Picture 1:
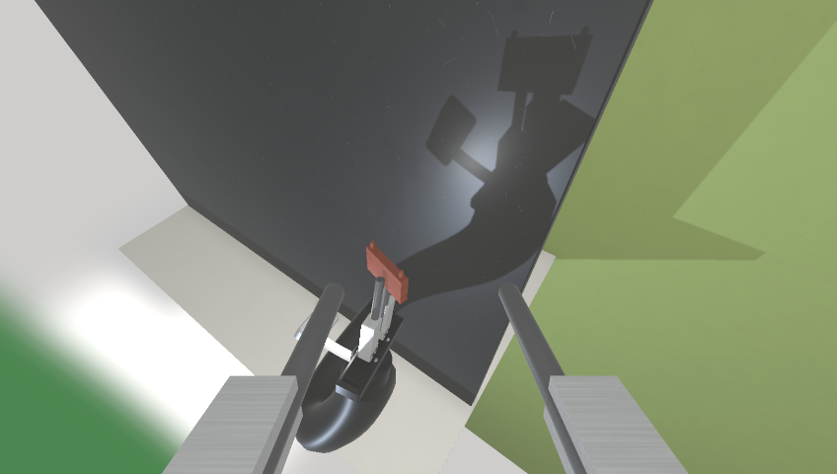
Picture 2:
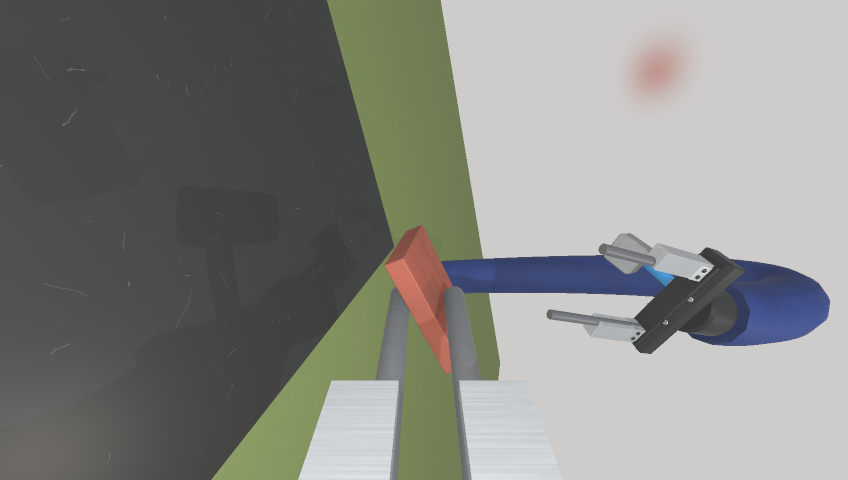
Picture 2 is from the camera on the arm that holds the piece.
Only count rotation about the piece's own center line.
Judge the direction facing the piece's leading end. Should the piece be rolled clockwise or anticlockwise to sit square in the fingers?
Anticlockwise

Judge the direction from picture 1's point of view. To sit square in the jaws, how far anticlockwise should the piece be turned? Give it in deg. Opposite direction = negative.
27

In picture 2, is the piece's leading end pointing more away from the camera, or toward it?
Away
